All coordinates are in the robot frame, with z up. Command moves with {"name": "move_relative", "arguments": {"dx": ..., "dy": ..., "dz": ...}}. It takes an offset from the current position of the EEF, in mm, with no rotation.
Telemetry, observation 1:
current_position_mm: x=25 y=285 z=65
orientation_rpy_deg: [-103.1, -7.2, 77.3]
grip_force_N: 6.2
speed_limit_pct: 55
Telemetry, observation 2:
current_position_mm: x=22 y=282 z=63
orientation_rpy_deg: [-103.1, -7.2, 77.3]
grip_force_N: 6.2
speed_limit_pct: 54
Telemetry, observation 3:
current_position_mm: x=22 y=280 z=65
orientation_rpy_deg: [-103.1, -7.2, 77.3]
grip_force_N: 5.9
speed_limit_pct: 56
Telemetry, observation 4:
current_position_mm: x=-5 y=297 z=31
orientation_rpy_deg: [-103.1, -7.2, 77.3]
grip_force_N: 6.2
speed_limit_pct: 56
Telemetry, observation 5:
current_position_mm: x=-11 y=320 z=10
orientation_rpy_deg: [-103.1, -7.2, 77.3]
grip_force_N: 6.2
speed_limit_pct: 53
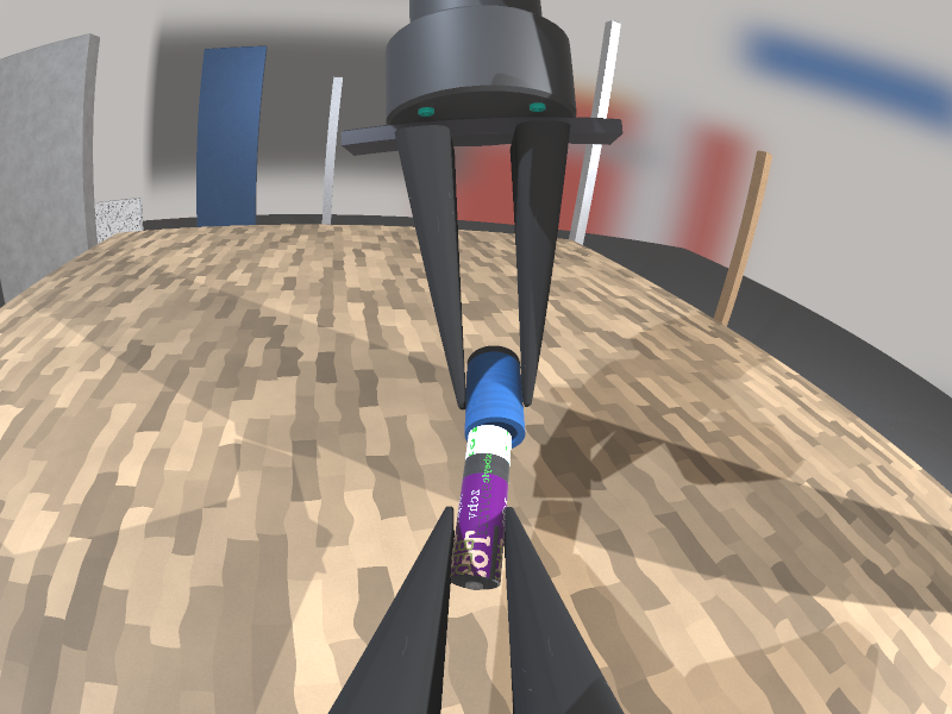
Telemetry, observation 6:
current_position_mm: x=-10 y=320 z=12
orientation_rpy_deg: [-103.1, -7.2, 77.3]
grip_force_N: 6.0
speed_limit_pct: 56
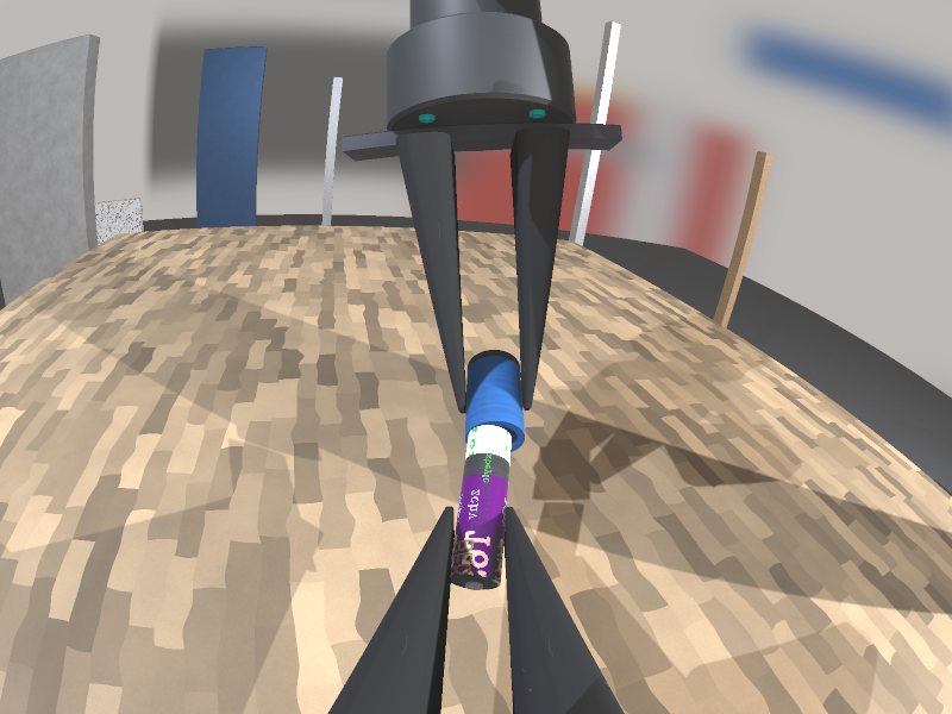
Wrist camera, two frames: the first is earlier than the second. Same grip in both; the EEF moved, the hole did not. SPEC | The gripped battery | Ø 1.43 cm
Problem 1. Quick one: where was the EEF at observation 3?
x=22 y=280 z=65
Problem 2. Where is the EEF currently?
x=-10 y=320 z=12
